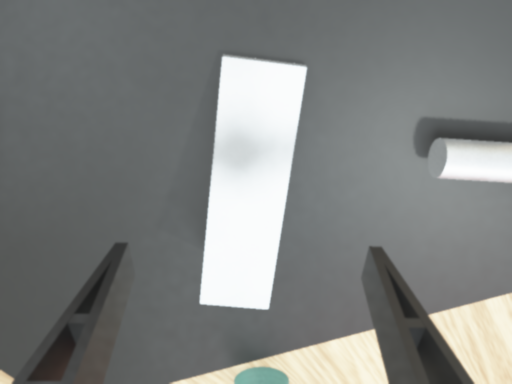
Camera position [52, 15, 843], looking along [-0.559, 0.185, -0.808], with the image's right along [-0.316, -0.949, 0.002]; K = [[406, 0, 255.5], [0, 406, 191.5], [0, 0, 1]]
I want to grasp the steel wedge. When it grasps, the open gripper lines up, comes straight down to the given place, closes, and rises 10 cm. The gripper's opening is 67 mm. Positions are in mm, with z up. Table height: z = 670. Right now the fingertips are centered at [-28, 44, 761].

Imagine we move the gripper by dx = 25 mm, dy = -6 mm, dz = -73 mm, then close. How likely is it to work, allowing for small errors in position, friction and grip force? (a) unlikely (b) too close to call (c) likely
a
